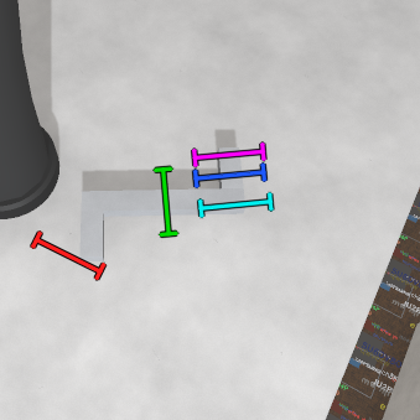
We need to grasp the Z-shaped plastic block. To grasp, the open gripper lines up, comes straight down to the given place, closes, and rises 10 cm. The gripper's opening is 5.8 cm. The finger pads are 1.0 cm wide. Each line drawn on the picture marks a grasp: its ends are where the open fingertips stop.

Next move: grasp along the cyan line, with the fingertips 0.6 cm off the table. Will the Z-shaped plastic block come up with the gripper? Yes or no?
No
